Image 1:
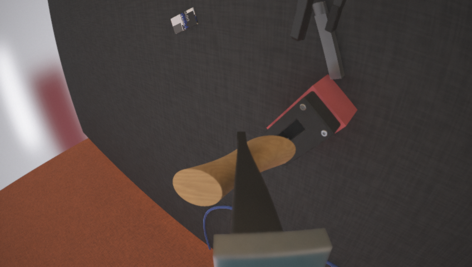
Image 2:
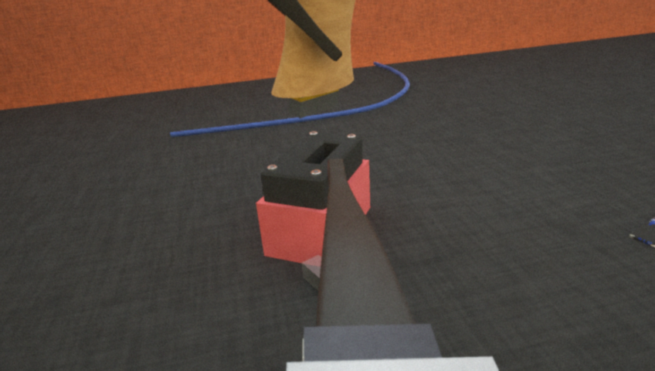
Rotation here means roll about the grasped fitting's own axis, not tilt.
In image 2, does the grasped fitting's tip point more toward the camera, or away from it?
away
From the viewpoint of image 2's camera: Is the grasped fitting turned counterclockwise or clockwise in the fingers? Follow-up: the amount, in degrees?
counterclockwise, 29 degrees
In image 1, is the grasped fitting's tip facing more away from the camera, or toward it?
away
